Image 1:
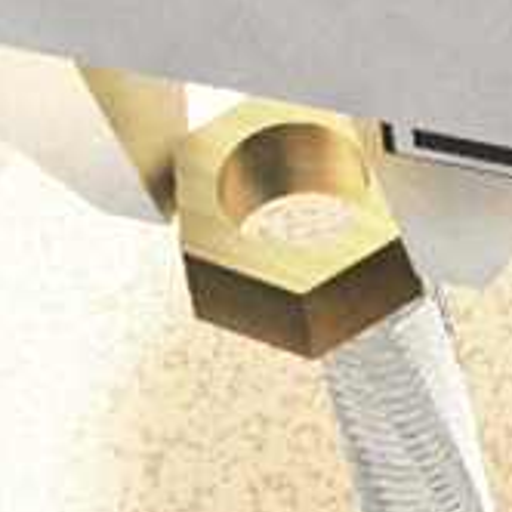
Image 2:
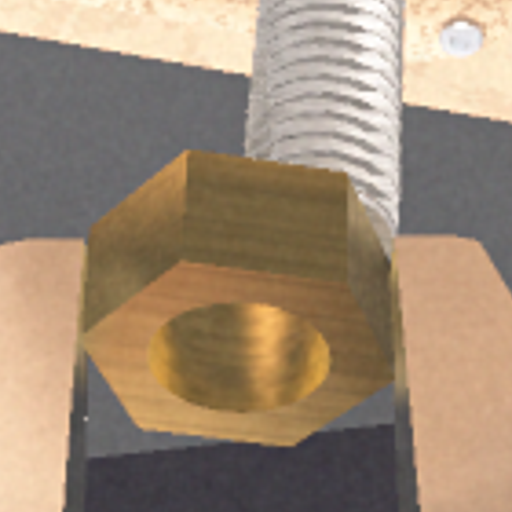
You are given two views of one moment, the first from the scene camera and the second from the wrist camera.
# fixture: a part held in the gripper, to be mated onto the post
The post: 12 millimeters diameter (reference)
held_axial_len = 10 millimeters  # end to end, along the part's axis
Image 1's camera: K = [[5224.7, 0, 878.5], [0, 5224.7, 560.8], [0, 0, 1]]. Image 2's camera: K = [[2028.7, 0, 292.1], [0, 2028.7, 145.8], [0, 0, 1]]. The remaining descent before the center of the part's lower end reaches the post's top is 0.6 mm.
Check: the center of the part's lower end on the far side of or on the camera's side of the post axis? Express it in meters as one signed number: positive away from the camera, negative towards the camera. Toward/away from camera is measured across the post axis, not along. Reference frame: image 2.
0.000
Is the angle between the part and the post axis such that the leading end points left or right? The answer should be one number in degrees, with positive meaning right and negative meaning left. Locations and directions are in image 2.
-2
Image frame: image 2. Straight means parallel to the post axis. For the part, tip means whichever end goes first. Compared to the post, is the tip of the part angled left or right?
Left.
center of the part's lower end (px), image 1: [305, 254]
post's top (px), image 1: [368, 266]
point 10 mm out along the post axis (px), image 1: [352, 195]
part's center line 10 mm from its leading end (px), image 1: [293, 184]
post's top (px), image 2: [317, 240]
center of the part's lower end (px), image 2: [243, 245]
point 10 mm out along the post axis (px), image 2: [311, 352]
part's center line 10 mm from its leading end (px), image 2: [238, 356]
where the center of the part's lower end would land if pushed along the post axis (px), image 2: [243, 238]
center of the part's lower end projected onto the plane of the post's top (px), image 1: [306, 258]
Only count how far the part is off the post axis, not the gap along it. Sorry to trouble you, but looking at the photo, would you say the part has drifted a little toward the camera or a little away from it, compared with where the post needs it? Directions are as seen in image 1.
away
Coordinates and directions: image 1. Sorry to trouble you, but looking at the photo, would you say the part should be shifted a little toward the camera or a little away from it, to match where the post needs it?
toward
